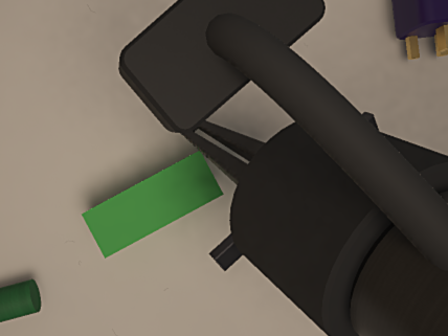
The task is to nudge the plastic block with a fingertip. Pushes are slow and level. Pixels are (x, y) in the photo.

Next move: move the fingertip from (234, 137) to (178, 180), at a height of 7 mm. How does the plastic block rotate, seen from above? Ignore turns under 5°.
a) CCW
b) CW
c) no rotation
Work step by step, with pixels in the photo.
In the photo, it goes mostly left.
The center of mass is at (151, 202).
The push's line passes through the center of mass.
Pushing left, through the center of mass, slides it with almost no turn.
Answer: c
